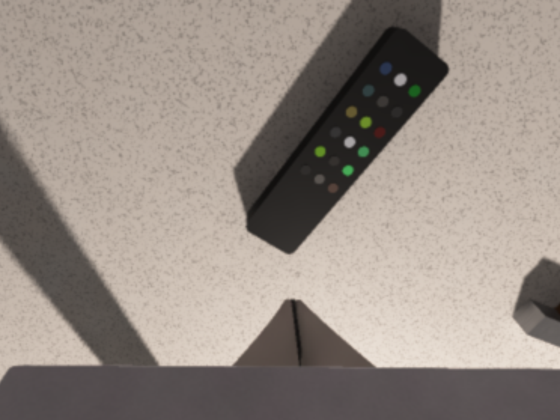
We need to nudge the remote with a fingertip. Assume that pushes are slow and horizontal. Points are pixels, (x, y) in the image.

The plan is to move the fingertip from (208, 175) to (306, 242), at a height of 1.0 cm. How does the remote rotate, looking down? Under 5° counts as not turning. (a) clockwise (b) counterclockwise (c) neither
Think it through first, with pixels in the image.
In the image, it goes mostly right.
The center of mass is at (335, 151).
The push's line passes below the center of mass.
Pushing right, below the center of mass, turns it counterclockwise.
Answer: b
